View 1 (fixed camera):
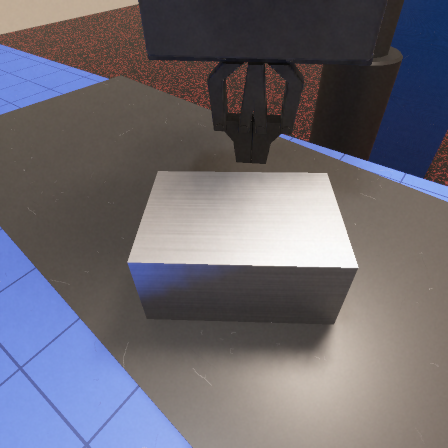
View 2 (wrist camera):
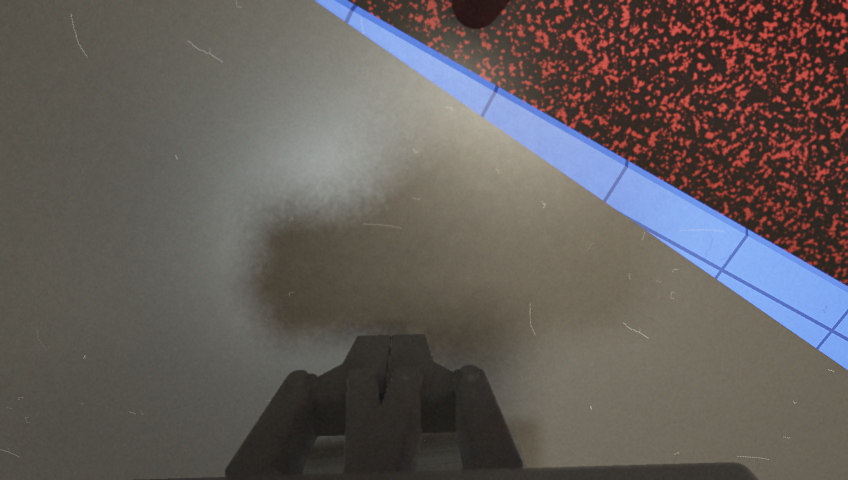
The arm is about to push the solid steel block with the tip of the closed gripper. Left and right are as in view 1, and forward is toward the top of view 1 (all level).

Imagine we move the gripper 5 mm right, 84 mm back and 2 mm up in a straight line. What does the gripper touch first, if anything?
The solid steel block
